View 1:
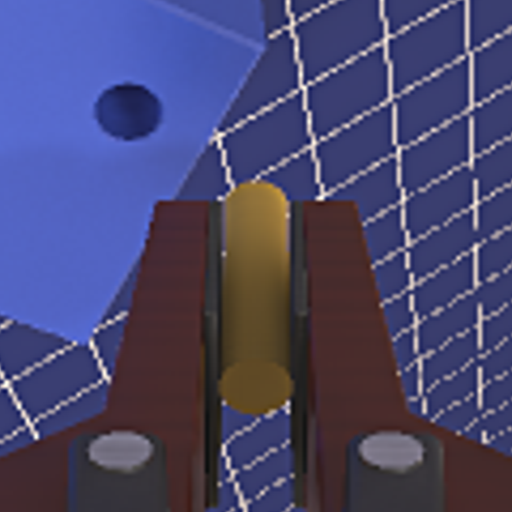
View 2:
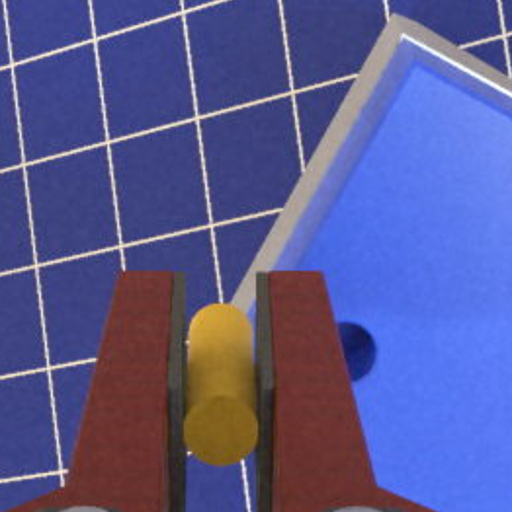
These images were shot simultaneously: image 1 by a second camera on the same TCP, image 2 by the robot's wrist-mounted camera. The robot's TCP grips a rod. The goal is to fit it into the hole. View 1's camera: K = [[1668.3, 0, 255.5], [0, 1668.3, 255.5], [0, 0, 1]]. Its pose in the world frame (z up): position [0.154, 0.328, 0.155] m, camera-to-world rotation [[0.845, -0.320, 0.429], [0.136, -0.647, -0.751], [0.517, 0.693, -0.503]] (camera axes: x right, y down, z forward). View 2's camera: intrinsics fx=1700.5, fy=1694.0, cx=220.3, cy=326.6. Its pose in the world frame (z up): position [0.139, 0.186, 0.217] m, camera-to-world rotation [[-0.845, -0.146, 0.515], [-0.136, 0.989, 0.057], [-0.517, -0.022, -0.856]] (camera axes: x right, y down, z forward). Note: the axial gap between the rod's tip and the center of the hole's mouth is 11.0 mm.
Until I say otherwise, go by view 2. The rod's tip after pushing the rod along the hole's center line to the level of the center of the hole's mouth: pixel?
(226,307)
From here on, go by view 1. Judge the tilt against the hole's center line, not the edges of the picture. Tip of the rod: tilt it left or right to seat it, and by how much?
Left by 3°
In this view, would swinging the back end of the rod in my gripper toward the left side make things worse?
Yes
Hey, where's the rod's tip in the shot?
(256,207)
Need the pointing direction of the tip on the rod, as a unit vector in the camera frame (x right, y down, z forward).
[0.00, -0.58, 0.81]
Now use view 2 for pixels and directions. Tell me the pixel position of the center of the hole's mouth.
(344,353)
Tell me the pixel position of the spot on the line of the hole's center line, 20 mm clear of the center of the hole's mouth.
(347,409)
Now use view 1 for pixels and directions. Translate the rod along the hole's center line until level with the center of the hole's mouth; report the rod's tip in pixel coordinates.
(250,150)
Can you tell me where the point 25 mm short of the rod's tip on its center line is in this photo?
(256,354)
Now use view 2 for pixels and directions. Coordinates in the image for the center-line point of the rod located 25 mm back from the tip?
(220,412)
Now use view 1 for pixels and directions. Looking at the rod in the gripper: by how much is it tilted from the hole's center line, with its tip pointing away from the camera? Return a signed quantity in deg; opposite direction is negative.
1
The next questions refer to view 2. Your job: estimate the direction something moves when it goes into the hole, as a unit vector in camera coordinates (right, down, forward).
[0.06, -0.27, 0.96]
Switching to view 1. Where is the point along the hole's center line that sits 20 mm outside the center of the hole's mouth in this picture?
(127,219)
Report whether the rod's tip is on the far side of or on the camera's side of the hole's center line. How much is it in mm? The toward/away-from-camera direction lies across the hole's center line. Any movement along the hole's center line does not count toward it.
far side, 5.5 mm
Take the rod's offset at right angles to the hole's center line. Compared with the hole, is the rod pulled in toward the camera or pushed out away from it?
Pushed out
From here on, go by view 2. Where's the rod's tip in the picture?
(220,333)
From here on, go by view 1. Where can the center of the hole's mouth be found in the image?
(128,114)
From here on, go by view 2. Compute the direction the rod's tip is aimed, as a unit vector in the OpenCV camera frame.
[0.00, -0.29, 0.96]
